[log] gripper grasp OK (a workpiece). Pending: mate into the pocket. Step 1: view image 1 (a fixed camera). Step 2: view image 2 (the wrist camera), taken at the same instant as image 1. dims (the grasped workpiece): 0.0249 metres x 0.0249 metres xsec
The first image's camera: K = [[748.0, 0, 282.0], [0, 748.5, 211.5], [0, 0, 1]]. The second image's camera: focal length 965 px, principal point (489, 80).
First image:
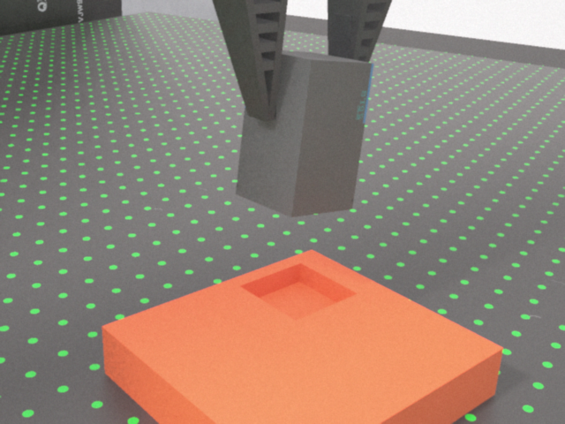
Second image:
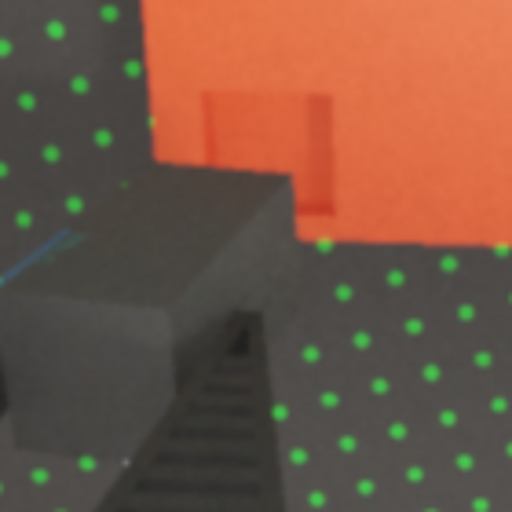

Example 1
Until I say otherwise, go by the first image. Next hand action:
Tilt the workpiece's back end 4 degrees left and 8 degrees towards the camera, pivoting on its tip. Move the workpiece 2.8 mm right and 2.7 mm towards the camera. Then slide it straight in.

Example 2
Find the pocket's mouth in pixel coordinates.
(298, 289)

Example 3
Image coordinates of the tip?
(293, 201)

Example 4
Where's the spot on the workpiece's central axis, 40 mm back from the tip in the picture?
(310, 66)

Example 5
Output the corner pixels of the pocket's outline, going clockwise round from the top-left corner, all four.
(239, 286), (300, 263), (357, 293), (295, 320)

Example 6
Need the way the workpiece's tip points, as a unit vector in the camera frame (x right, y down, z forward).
[-0.12, 0.96, 0.26]

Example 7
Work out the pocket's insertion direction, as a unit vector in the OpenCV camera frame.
[-0.04, 0.92, 0.39]

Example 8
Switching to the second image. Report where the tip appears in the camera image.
(229, 232)

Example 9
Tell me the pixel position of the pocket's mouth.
(269, 154)

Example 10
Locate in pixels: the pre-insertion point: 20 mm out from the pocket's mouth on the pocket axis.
(241, 193)

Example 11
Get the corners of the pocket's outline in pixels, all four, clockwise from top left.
(200, 90), (332, 94), (335, 216), (208, 213)

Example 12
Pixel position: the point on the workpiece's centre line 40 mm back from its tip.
(100, 369)

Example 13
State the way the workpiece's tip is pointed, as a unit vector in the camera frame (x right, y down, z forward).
[0.18, -0.31, 0.93]

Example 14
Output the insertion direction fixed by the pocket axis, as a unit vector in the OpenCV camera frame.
[0.03, -0.27, 0.96]

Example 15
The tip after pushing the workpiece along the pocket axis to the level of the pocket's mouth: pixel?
(270, 173)

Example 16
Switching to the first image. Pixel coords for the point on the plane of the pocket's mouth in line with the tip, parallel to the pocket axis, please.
(289, 285)
